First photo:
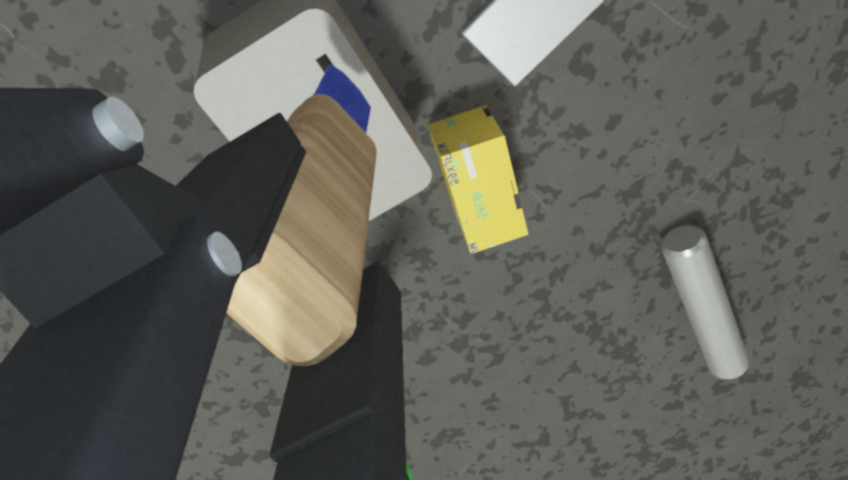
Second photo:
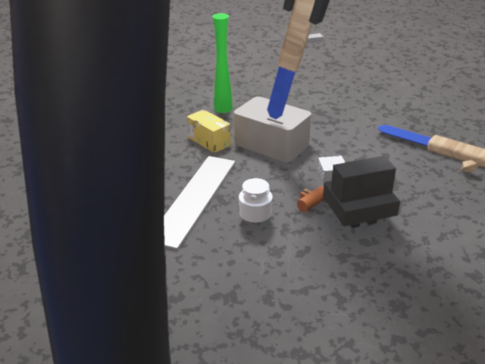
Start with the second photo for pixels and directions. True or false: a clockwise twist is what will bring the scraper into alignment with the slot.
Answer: True
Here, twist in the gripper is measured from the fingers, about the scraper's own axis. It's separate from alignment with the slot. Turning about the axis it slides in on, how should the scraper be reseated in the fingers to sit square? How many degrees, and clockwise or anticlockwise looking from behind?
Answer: 11 degrees clockwise
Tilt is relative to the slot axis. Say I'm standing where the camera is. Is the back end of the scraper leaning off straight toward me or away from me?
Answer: Toward
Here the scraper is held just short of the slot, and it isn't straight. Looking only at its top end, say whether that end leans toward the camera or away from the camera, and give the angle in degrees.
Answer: Toward the camera, 5°
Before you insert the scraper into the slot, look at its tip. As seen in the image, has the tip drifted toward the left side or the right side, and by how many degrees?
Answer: The left side, 13 degrees
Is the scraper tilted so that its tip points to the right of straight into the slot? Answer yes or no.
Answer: no
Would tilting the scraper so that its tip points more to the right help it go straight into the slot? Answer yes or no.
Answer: yes
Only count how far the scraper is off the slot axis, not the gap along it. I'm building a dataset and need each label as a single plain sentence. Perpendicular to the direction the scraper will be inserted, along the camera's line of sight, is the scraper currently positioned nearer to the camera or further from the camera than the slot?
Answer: It is positioned nearer to the camera.
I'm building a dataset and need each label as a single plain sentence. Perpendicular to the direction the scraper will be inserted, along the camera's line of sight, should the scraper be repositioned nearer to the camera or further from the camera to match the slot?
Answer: It should be repositioned further from the camera.
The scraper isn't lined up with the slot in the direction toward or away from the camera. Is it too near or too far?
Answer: Too near
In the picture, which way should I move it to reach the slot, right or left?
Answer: right
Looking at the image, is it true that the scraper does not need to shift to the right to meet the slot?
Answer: No
